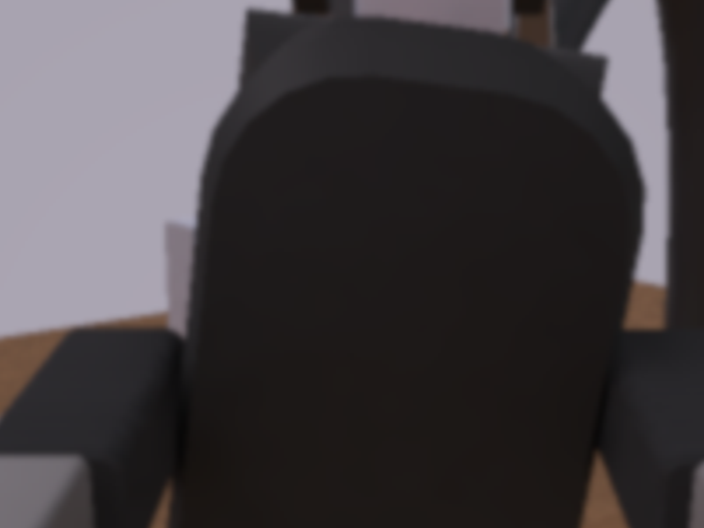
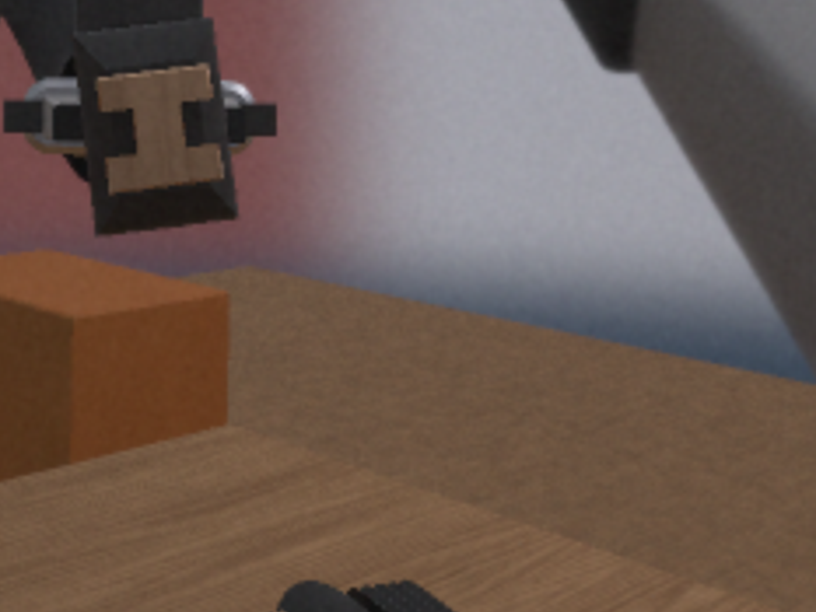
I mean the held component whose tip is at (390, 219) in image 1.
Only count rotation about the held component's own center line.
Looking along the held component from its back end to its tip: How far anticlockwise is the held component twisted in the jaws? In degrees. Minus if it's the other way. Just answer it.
-8

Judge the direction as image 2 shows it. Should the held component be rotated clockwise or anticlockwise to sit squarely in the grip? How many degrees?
8° clockwise

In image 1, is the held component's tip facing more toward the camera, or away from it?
Away
